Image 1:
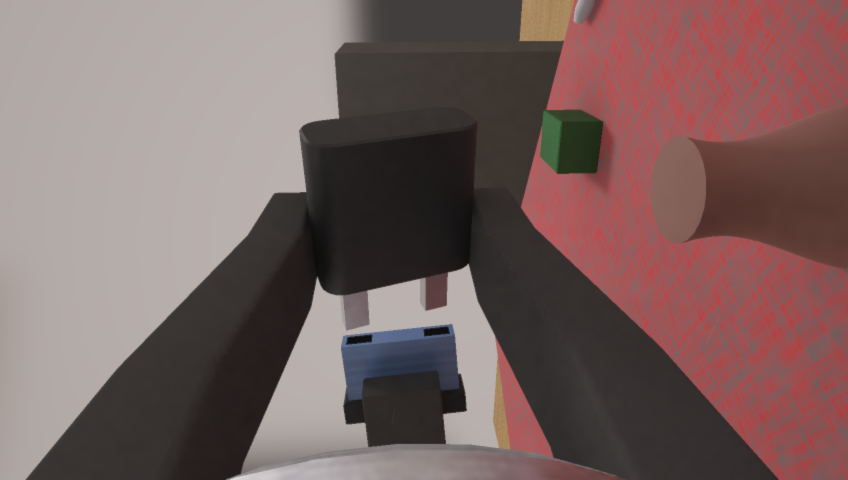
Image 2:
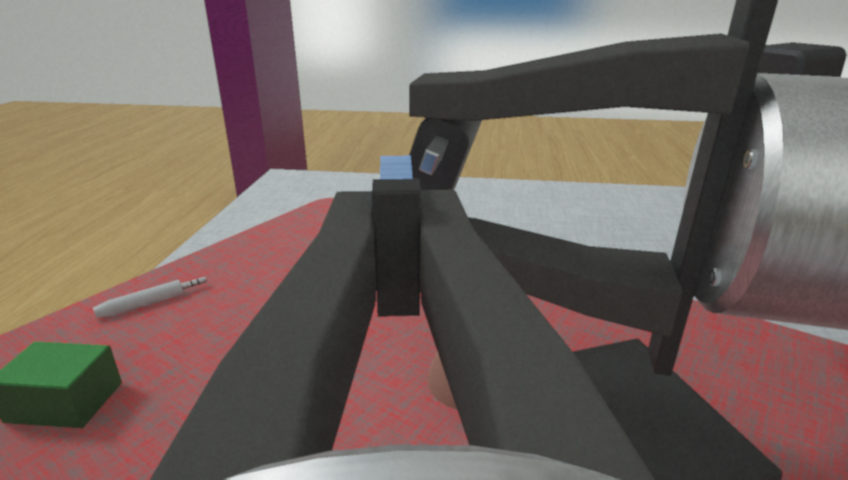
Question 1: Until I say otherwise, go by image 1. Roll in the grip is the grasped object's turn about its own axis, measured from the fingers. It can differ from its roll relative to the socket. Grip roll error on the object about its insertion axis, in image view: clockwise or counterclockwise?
counterclockwise
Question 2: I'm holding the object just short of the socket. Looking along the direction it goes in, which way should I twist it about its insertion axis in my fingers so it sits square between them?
Clockwise
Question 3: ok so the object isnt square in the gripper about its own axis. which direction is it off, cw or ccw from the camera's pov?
ccw
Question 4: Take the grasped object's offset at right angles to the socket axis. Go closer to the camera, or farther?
Farther.
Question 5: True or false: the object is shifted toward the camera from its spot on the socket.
True
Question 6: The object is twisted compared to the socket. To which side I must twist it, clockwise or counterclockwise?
Clockwise
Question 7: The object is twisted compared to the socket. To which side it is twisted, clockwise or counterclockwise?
Counterclockwise
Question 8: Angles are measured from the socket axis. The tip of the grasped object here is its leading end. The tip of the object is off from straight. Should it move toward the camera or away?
toward
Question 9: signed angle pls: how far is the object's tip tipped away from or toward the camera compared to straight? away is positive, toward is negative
+16°
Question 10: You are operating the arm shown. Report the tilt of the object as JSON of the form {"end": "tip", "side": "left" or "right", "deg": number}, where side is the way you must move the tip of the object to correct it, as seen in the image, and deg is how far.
{"end": "tip", "side": "right", "deg": 4}
